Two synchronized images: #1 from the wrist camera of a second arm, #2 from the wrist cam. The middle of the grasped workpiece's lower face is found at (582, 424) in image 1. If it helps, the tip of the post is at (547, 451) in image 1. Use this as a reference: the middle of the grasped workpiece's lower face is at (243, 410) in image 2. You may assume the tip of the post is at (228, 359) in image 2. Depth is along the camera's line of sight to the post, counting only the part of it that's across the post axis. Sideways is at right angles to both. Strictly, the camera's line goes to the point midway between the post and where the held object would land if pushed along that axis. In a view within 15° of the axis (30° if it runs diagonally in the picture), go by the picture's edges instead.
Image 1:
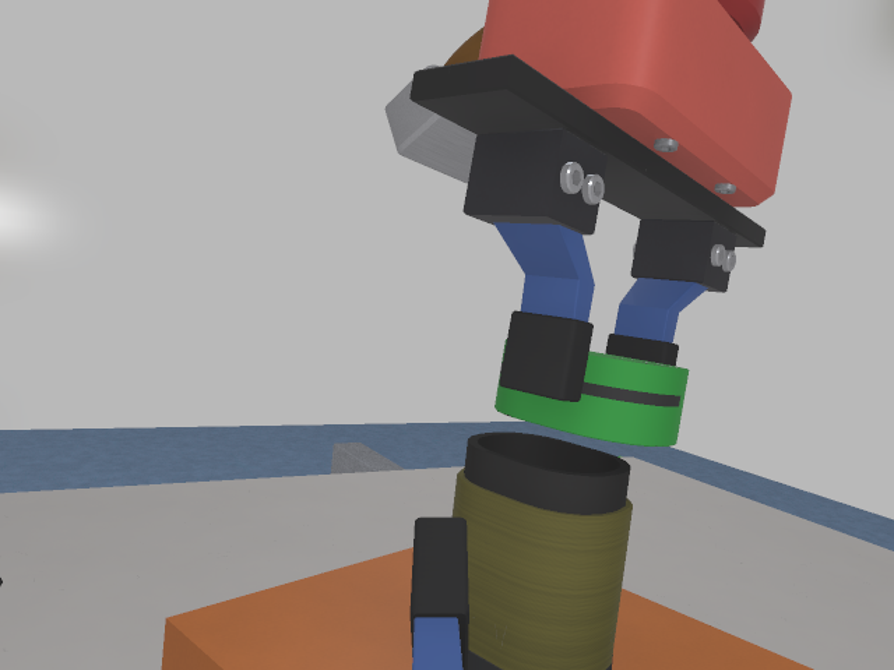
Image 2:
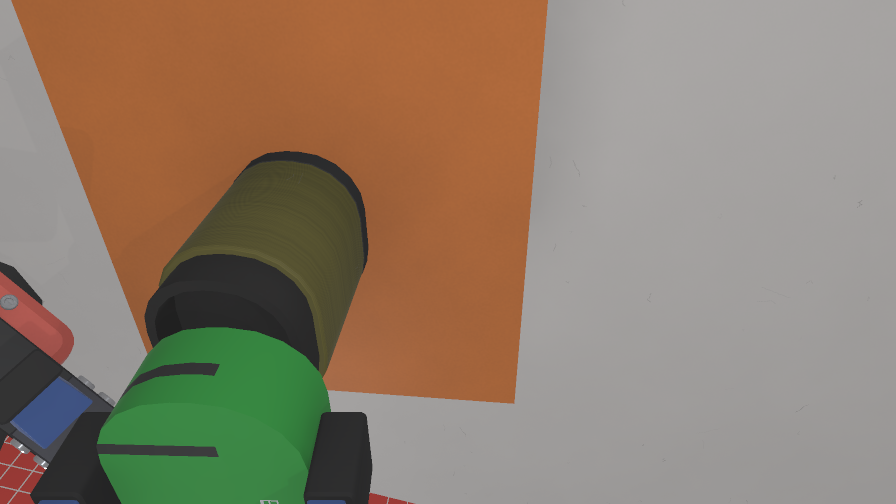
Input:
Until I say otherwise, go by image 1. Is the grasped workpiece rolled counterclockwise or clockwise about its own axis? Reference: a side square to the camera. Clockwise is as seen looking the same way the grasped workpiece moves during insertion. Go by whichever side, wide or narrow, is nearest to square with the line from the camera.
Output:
clockwise
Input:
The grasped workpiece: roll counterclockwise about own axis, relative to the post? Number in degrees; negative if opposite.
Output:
0.0
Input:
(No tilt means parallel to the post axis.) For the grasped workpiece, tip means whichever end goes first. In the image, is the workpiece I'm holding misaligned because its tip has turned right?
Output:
No
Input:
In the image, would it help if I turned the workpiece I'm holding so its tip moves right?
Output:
Yes
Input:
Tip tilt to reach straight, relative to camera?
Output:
3.1° away from the camera.
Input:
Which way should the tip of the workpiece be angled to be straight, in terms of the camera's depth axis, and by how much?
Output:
Away from the camera, 3.1°
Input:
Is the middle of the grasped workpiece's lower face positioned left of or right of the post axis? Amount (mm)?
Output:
8 mm right
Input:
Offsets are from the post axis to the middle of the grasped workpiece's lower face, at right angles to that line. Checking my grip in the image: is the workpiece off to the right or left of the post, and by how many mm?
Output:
Right, 8 mm
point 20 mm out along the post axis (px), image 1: (557, 372)
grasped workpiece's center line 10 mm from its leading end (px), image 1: (588, 385)
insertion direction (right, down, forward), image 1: [-0.11, 0.99, 0.08]
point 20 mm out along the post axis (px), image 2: (185, 438)
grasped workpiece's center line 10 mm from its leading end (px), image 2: (226, 451)
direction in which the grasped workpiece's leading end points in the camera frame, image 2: [0.03, -0.57, 0.82]
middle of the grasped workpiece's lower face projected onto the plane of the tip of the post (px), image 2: (257, 381)
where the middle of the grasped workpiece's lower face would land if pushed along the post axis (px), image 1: (578, 455)
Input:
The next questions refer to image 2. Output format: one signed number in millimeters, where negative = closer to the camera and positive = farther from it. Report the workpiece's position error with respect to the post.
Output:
3
